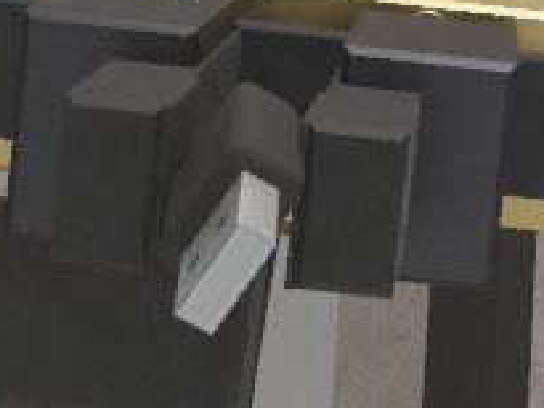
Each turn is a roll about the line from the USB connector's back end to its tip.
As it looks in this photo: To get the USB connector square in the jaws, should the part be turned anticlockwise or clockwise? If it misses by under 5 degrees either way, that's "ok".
Anticlockwise

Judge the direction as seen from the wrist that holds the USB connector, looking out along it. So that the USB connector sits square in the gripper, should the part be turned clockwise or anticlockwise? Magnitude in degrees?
Clockwise, 28 degrees
